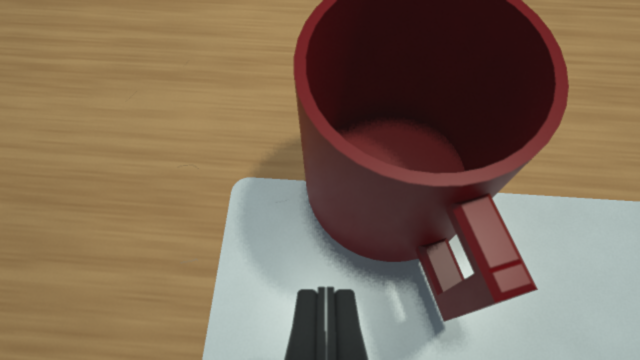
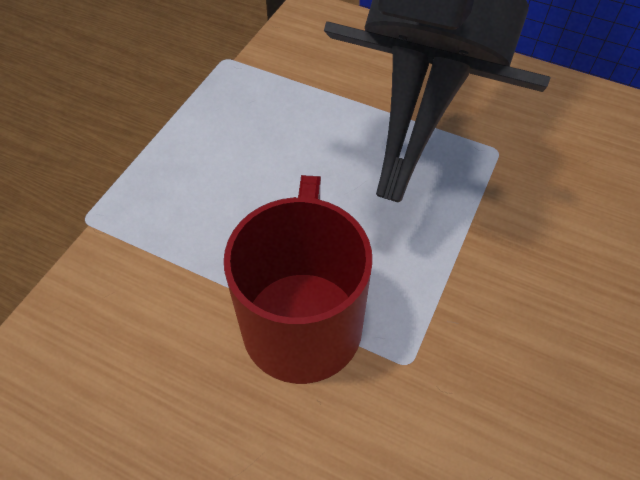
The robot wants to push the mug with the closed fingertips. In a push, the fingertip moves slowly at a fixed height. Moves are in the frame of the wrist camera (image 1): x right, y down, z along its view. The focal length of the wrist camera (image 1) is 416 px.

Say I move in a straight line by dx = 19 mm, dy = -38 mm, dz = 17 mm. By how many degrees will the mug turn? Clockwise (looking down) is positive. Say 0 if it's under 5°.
0

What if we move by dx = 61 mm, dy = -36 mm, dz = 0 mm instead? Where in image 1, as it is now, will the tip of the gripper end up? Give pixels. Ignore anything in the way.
(558, 172)
